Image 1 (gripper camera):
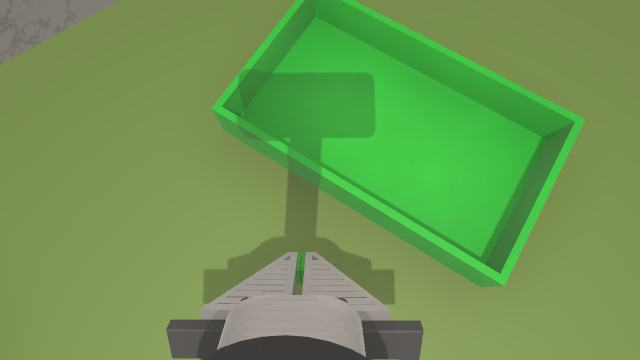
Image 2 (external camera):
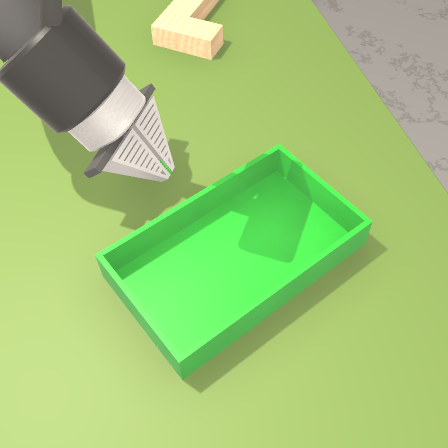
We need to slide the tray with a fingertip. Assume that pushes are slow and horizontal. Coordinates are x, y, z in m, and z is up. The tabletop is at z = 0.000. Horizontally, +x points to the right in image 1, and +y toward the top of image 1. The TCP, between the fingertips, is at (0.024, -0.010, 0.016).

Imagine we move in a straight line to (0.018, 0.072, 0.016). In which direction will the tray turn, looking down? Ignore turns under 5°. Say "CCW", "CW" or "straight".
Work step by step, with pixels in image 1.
The push goes from (302, 258) to (294, 112).
In image 1, it goes mostly up.
The center of mass is at (390, 129). Projected to the push's height, it's at (392, 124).
The push's line passes left of the center of mass.
Pushing up, left of the center of mass, turns it clockwise.
Answer: CW

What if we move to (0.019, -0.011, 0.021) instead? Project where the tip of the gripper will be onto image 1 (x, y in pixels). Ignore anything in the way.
(290, 258)

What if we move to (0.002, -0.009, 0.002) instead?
(262, 259)

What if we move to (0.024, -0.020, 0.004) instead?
(302, 279)
